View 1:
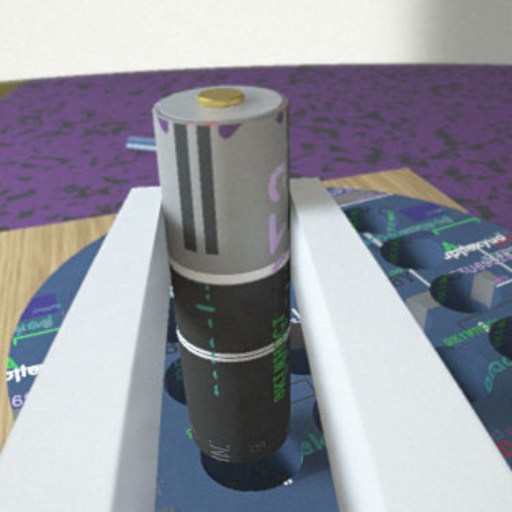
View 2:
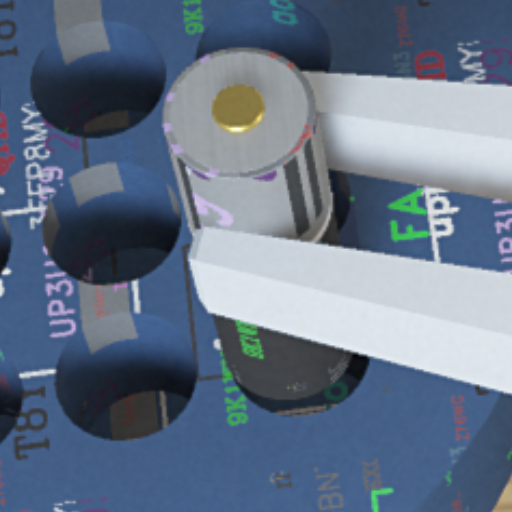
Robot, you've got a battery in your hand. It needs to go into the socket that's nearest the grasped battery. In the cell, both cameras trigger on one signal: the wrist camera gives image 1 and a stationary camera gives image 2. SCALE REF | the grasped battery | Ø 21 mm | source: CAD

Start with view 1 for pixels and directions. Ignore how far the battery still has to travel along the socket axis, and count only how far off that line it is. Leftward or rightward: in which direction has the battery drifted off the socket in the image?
Leftward

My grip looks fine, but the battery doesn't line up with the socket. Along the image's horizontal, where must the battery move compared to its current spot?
To the right of it.

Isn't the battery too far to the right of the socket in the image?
No
